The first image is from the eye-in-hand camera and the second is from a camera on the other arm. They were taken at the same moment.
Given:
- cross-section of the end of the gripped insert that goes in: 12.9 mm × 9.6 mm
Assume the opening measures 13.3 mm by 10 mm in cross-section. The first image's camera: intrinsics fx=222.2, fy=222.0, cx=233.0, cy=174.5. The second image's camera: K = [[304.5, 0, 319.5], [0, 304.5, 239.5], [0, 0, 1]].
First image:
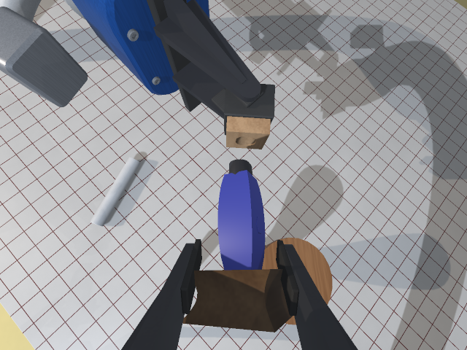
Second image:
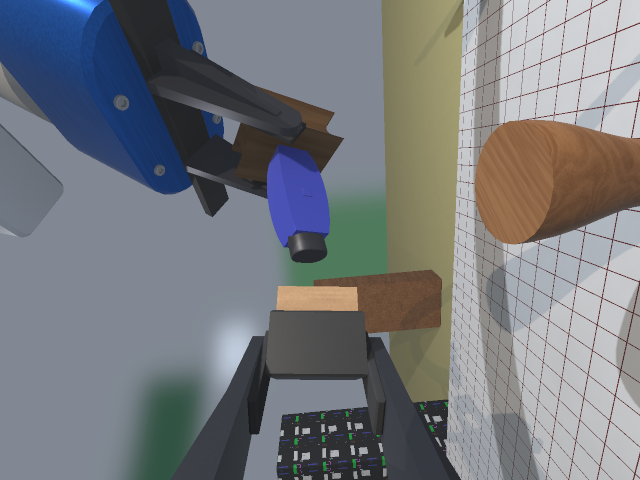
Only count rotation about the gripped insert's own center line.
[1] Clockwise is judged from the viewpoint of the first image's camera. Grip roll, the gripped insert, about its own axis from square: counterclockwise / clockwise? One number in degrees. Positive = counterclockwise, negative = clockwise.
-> 24

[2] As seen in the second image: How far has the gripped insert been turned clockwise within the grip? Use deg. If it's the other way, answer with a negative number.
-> 24

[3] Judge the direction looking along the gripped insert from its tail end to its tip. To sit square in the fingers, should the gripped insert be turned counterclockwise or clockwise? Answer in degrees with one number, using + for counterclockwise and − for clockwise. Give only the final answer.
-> -24

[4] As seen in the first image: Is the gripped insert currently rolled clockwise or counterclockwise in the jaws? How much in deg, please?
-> Counterclockwise, 24 deg
